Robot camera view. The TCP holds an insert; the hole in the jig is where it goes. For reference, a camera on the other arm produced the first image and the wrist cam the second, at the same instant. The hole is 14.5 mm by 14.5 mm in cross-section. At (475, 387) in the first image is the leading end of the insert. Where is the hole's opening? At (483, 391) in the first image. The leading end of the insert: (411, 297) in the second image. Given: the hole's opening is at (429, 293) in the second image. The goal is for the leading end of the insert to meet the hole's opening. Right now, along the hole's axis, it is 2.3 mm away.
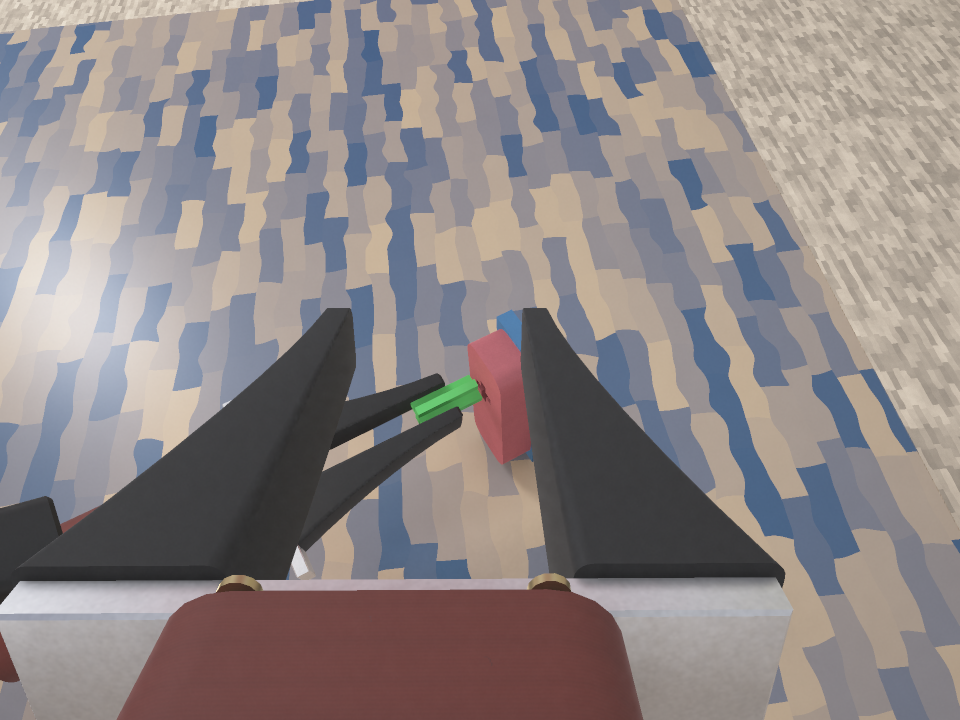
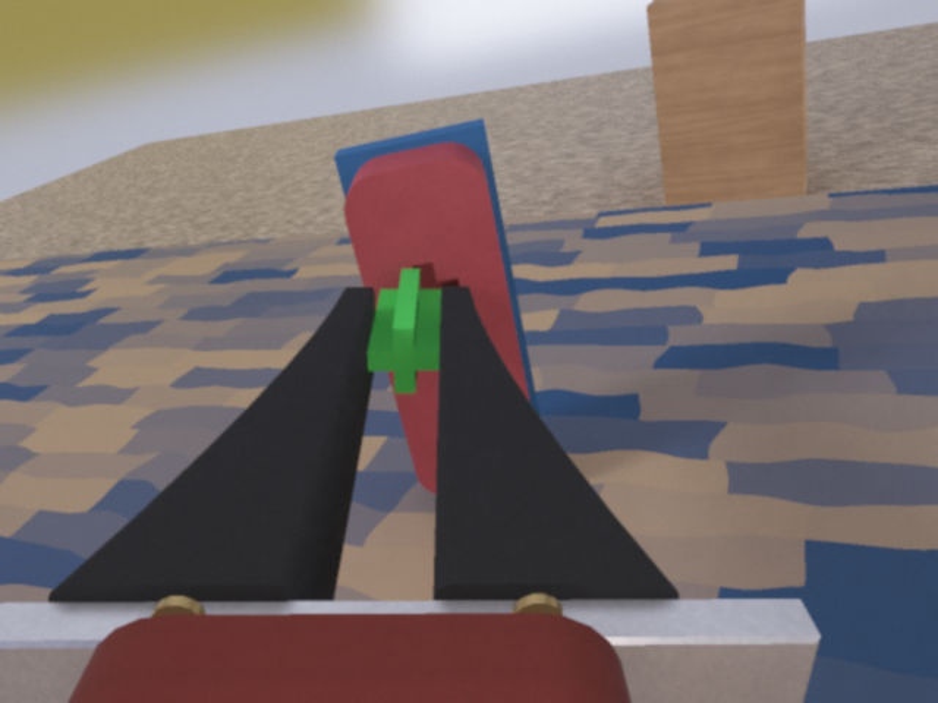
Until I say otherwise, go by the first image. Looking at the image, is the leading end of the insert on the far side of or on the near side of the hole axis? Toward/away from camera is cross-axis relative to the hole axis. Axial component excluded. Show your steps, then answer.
The first image: tip at (475, 387), hole at (483, 391)
The second image: tip at (411, 297), hole at (429, 293)
Let g be the gap along the axis, d the offset away from the first image's camera, and s the offset downward in the first image
s ≈ -3.8 mm
In the first image it looks 2.6 mm out along the axis: 0.97 g + 0.23 d = 2.6
In the second image it looks 1.2 mm out along the axis: 0.37 g + 0.9 d + 0.23 s = 1.2
Solving: g = 2.4 mm, d = 1.3 mm
Answer: far side
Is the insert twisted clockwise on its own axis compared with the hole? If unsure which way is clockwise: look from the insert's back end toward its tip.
yes
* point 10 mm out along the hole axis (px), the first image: (465, 400)
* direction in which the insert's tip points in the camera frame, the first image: [0.87, -0.42, 0.25]
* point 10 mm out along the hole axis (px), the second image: (428, 310)
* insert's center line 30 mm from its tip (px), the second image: (404, 355)
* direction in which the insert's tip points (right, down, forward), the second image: [-0.01, -0.43, 0.90]
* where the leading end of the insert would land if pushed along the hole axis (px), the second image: (411, 293)
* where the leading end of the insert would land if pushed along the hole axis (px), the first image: (479, 385)
